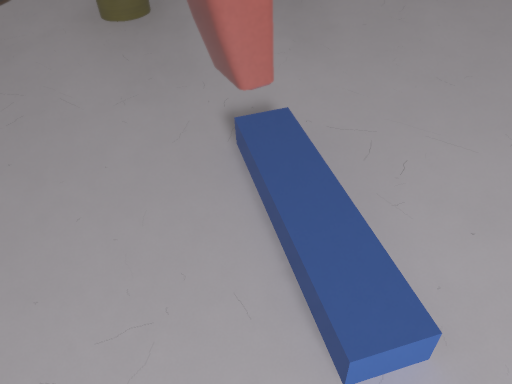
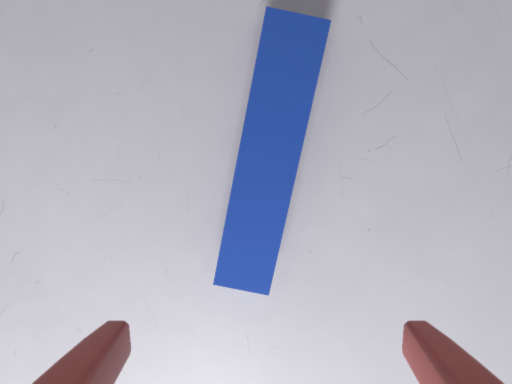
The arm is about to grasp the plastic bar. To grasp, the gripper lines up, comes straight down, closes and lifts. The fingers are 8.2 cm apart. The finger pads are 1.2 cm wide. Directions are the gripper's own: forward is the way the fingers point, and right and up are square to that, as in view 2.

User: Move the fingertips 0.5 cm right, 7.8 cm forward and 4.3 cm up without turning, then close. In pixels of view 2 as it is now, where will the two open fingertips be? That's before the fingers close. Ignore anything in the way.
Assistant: (188, 162) and (359, 160)

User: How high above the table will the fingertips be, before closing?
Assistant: 2.4 cm

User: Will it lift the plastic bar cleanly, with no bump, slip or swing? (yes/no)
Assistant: no
